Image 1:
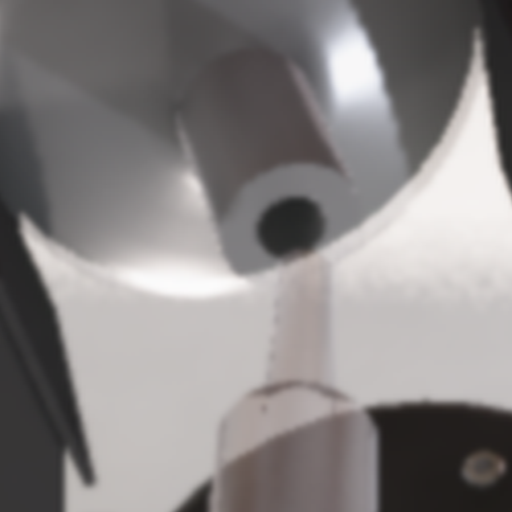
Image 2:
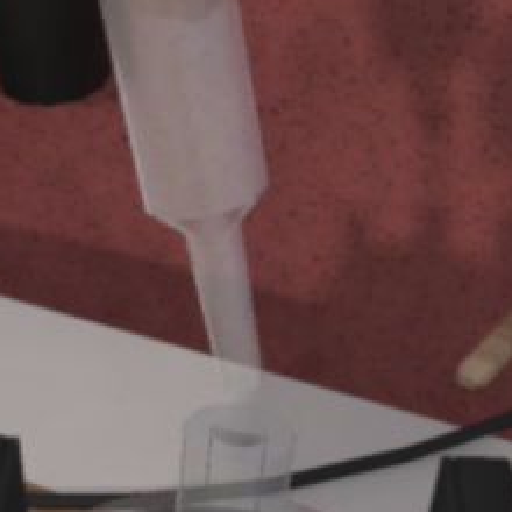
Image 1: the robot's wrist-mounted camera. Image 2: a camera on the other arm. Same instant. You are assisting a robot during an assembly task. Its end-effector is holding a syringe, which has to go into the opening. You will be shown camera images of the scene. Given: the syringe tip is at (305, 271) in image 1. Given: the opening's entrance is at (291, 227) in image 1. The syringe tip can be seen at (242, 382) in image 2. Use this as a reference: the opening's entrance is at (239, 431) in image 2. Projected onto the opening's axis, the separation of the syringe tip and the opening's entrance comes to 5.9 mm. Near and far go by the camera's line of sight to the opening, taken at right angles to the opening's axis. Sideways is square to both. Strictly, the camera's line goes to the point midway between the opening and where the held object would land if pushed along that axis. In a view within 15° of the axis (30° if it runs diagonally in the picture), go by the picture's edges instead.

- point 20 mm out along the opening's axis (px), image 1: (351, 376)
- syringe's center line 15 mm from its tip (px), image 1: (299, 395)
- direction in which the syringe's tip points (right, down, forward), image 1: [0.10, -0.74, 0.66]
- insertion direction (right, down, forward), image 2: [-0.03, 0.81, 0.58]
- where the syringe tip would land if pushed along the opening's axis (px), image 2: (236, 431)
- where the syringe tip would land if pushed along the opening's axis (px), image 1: (288, 229)

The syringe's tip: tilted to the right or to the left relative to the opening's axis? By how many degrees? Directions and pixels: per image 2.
15.3° right

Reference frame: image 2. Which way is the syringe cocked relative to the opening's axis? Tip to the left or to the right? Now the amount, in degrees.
15.3° right

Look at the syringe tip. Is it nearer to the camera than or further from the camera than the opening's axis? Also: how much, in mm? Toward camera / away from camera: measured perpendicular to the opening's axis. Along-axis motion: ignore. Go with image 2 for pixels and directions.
0 mm

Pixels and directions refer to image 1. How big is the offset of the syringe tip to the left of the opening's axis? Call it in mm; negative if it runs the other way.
0
